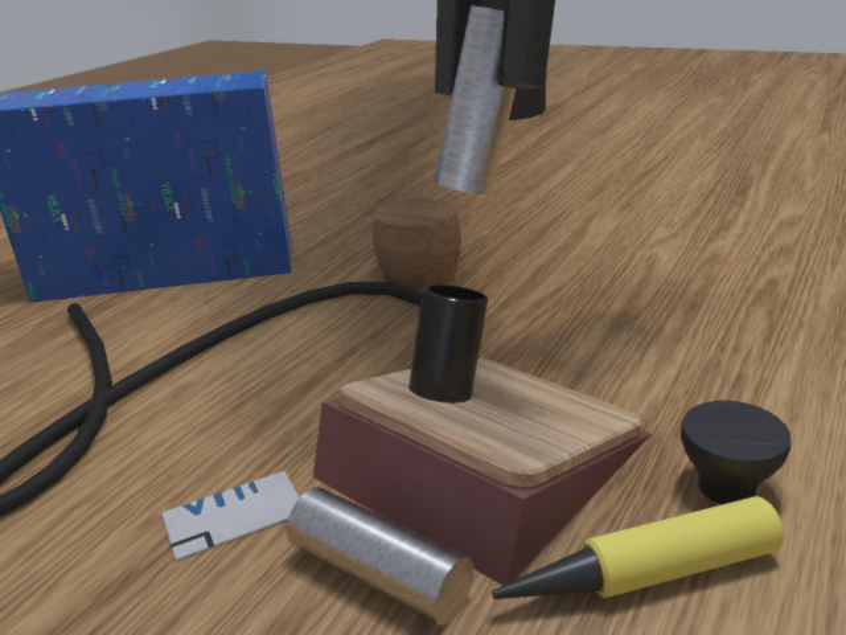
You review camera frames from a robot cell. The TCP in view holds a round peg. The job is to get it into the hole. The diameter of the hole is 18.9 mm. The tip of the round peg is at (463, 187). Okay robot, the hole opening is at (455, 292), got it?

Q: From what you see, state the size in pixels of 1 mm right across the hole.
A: 3.1

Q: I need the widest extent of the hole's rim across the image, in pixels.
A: 57 px

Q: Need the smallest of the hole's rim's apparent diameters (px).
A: 12 px

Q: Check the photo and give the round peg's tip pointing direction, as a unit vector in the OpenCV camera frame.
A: [-0.20, 0.93, 0.30]

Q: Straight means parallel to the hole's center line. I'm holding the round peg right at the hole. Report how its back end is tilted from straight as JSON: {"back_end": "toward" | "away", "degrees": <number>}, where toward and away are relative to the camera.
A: {"back_end": "toward", "degrees": 3}

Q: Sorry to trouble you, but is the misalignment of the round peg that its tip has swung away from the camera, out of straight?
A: Yes

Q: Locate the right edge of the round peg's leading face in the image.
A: (491, 193)

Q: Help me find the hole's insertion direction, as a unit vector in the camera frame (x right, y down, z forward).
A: [-0.15, 0.96, 0.24]

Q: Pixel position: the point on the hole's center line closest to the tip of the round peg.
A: (472, 187)

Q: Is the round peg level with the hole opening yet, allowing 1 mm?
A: no

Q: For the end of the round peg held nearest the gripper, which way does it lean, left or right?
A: right

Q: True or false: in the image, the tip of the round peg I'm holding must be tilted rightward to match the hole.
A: True

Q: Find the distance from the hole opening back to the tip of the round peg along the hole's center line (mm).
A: 34 mm

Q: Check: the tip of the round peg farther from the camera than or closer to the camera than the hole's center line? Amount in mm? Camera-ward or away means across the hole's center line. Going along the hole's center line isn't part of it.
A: closer, 2 mm

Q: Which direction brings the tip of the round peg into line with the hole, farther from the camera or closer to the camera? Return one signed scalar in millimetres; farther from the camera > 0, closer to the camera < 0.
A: 2

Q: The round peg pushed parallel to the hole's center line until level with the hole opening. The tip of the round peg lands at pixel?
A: (446, 292)

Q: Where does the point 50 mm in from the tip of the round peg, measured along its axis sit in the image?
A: (499, 20)
